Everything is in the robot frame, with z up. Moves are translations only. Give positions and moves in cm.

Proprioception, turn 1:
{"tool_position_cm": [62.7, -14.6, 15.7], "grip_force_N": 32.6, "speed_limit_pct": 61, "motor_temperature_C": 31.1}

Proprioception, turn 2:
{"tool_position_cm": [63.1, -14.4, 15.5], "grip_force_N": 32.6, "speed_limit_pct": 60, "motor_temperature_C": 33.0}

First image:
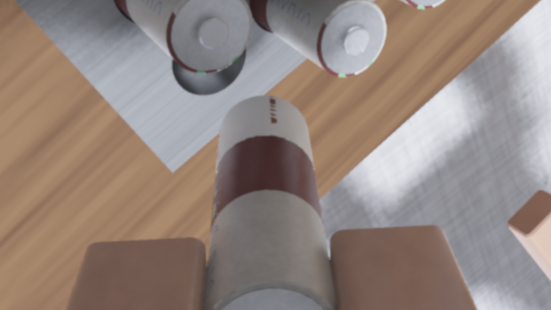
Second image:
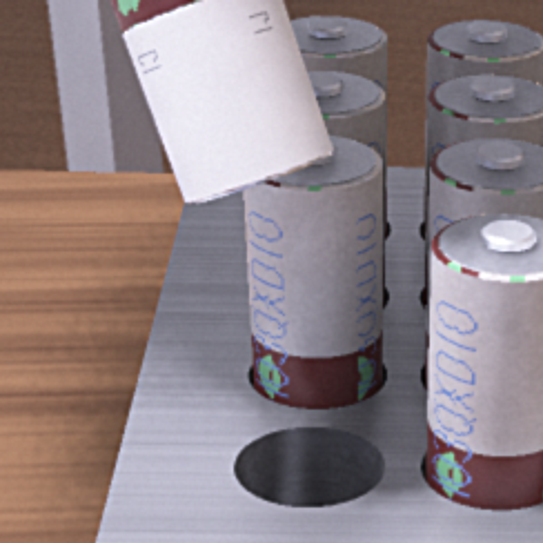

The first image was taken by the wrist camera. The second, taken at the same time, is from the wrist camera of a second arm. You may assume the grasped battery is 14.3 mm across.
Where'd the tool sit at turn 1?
[62.7, -14.6, 15.7]
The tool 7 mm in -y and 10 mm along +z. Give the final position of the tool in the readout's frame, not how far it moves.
[63.1, -15.1, 16.5]
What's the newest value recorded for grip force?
32.6 N
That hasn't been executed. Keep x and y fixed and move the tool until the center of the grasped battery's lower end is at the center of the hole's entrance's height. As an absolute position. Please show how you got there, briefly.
Now at [63.1, -14.4, 15.5]
Move by [0.0, 0.0, -3.0]
x: 63.1 + 0.0 = 63.1
y: -14.4 + 0.0 = -14.4
z: 15.5 - 3.0 = 12.5
Answer: [63.1, -14.4, 12.5]
